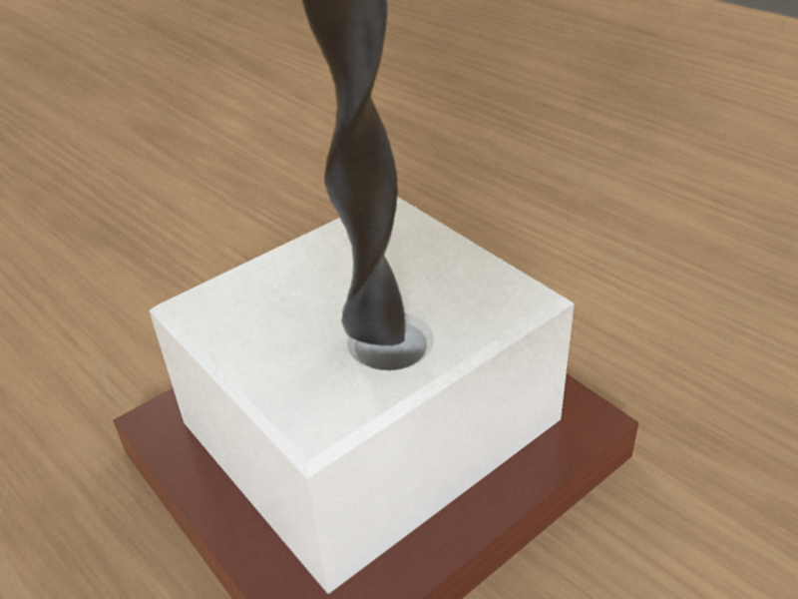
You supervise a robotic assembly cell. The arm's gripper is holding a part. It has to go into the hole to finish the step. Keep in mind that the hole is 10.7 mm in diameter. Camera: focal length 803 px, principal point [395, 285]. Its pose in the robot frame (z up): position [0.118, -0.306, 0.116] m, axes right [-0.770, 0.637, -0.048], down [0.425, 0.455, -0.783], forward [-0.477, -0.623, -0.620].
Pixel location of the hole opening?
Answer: [390, 340]

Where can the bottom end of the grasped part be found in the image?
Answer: [374, 335]

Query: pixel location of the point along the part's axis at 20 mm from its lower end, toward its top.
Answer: [364, 220]

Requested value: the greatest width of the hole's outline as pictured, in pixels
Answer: 73

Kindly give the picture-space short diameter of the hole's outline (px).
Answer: 49

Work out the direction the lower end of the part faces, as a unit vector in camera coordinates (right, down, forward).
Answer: [0.05, 0.78, 0.62]

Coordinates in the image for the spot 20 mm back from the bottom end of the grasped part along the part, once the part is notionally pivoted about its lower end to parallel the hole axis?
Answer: [364, 220]

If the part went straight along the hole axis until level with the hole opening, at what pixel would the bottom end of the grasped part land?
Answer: [375, 341]

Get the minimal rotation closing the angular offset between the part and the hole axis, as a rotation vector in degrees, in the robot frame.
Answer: [0, 0, 0]

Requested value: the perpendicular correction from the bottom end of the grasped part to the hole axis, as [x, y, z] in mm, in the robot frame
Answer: [-1.8, 1.3, 0.0]

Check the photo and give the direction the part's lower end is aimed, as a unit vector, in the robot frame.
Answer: [0.00, 0.00, -1.00]

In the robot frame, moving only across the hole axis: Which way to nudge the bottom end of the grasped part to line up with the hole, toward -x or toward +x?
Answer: -x

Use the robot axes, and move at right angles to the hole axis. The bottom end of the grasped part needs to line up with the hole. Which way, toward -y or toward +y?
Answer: +y

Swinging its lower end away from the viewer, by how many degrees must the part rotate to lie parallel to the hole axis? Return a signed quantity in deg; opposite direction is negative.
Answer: -0.1

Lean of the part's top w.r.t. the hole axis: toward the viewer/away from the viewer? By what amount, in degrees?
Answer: 0.1° toward

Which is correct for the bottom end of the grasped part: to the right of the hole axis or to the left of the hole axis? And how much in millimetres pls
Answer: 2.2 mm left

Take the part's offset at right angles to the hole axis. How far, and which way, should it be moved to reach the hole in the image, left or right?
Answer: 2.2 mm right
